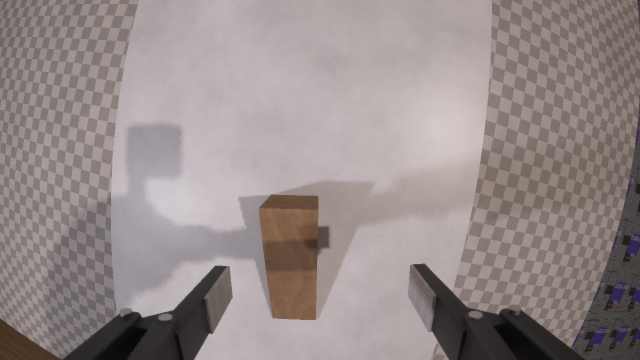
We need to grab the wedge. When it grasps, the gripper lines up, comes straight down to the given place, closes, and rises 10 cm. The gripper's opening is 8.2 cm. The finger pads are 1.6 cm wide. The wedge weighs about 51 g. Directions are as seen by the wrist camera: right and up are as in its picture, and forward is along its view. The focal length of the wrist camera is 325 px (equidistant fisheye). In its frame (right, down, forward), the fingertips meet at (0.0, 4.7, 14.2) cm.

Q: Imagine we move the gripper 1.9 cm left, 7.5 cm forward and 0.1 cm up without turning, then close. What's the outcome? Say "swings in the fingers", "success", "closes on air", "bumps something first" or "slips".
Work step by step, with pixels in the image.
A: Open fingertips: (232, 246) and (352, 246)
Their height above the table: 1.4 cm
Way in: clear.
The fingers overlap it by 2.3 cm from their tips.
Width at the pads: 3.3 cm
Once gripped, the pads press on it head-on.
Weight: about 51 g
Center of mass: (292, 249), 0.1 cm horizontally from the middle of where it's gripped
The pads can hold that.
Answer: success

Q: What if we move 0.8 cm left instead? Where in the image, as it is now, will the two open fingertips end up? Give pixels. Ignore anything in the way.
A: (214, 280) and (391, 281)

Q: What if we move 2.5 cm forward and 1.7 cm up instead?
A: (242, 236) and (397, 235)

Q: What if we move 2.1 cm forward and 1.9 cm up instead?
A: (240, 234) and (399, 233)

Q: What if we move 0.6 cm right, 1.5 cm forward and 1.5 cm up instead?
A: (249, 245) and (414, 243)

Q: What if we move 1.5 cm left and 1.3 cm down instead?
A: (203, 304) and (376, 307)

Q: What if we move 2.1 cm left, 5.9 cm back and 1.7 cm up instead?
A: (116, 277) and (393, 288)
